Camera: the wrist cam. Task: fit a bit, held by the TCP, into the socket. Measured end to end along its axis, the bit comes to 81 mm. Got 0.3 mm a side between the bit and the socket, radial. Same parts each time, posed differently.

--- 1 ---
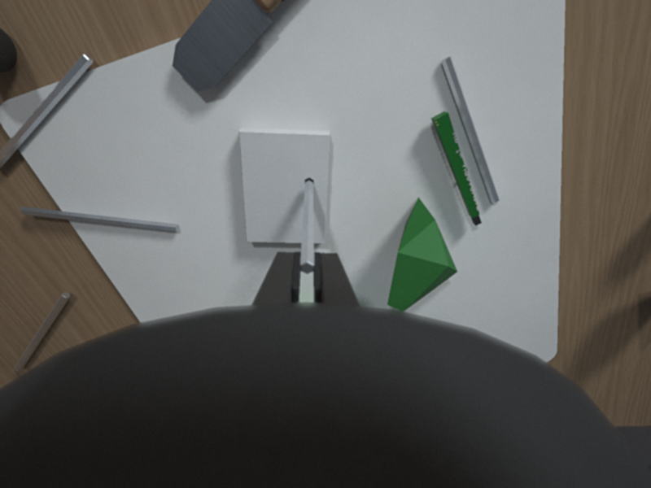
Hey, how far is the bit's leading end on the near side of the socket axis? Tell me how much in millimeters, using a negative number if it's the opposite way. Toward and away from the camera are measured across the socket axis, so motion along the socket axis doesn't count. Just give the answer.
0.0
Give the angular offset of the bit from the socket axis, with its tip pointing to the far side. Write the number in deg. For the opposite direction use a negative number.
0.0
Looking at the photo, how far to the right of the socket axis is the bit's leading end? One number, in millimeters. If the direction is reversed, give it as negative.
0.0
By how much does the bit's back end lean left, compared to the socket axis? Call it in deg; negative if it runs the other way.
0.0
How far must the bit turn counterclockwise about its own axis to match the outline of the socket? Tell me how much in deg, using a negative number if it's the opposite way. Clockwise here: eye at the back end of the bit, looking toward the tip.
0.0
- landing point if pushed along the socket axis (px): [309, 182]
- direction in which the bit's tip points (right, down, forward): [-0.04, -0.46, 0.89]
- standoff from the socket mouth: 3.2 mm

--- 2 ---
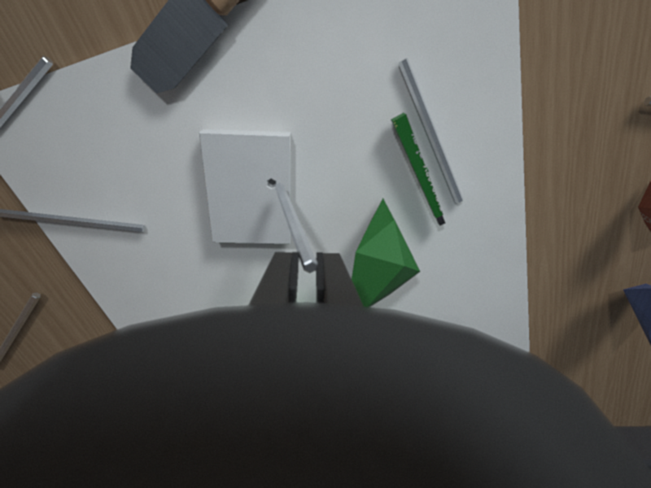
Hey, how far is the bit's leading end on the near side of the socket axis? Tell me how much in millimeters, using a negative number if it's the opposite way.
1.8
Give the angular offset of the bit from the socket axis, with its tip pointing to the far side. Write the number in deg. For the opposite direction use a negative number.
4.2
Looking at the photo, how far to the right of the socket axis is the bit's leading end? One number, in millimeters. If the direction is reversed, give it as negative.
4.4
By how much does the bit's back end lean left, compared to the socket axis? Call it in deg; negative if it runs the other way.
-10.6
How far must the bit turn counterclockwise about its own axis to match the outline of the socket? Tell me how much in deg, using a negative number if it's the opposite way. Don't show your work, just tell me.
4.1
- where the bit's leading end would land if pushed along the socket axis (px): [280, 183]
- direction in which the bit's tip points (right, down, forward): [-0.23, -0.44, 0.87]
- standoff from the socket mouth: 6.6 mm
